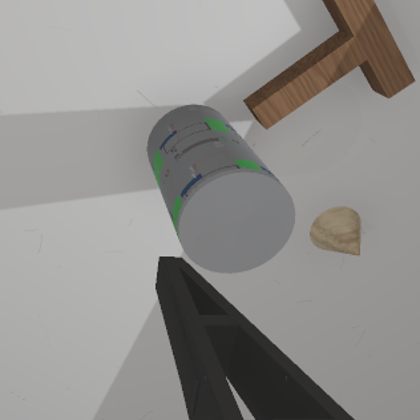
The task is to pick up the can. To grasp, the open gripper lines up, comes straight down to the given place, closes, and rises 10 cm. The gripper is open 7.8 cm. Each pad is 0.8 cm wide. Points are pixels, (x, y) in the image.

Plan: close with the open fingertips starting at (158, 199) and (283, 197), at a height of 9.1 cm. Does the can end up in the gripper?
Yes
